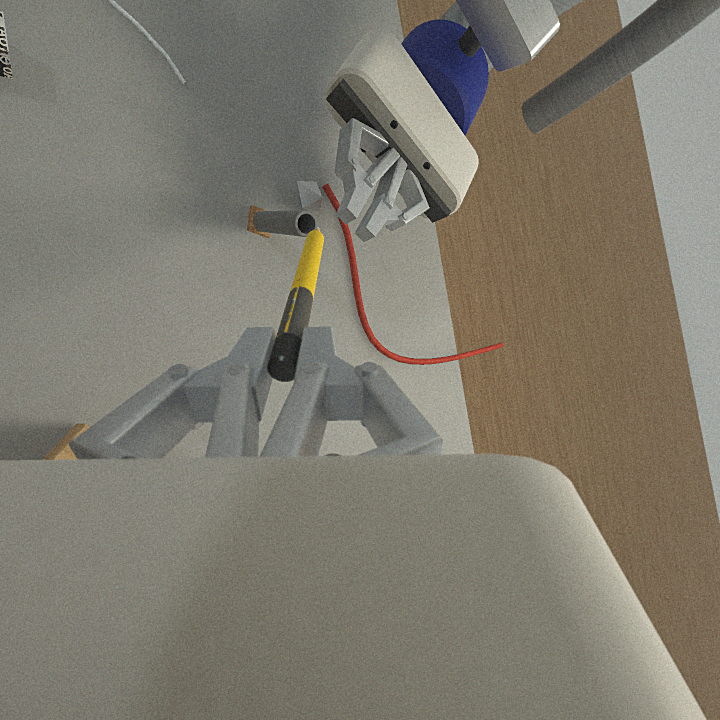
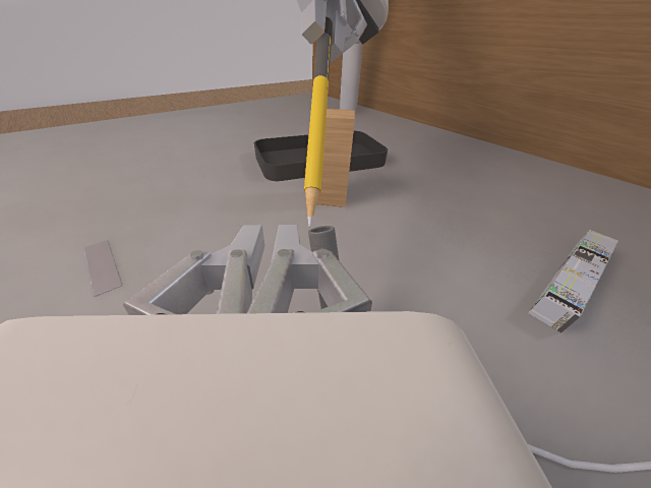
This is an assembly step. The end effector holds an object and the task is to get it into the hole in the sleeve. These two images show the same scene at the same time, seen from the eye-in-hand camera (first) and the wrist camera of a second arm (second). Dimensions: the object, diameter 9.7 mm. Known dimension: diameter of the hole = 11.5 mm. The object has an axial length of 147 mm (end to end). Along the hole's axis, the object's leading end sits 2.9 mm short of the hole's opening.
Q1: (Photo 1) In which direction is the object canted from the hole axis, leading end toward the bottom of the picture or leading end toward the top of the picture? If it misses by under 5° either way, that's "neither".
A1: up
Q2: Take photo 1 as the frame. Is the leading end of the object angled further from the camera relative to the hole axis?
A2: yes
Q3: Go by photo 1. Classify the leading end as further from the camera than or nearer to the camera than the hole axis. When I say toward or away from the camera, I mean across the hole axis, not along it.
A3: further
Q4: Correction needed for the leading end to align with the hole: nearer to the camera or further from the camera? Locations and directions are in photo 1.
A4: nearer
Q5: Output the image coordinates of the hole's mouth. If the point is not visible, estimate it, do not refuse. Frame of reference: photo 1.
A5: [306, 223]
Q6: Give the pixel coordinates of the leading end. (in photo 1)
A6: [318, 227]
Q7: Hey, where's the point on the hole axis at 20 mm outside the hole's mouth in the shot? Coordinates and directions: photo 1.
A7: [321, 224]
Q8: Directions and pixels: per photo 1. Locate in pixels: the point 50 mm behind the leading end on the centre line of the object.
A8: [311, 256]
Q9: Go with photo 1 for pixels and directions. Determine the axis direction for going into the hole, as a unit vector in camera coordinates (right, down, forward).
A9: [-0.53, -0.30, 0.79]
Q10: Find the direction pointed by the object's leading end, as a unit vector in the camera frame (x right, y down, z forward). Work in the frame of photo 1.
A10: [-0.02, -0.57, 0.82]
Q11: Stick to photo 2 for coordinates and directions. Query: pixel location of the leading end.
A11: [309, 226]
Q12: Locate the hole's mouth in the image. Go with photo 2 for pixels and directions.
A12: [321, 229]
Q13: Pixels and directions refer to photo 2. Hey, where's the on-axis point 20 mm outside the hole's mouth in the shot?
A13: [315, 193]
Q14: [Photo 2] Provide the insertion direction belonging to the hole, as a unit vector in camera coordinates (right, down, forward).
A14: [0.15, 0.94, 0.30]
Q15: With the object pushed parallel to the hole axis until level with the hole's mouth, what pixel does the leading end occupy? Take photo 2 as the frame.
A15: [310, 231]
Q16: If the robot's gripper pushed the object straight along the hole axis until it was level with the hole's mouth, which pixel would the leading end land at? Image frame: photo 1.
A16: [315, 227]
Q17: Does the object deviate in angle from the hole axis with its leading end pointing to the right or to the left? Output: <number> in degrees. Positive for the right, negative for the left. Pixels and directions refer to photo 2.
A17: -13
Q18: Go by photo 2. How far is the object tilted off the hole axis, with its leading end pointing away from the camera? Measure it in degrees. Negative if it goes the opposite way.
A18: -31
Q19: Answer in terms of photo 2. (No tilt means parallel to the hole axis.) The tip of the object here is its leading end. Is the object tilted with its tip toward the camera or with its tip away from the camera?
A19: It's tilted 31° with its tip toward the camera.
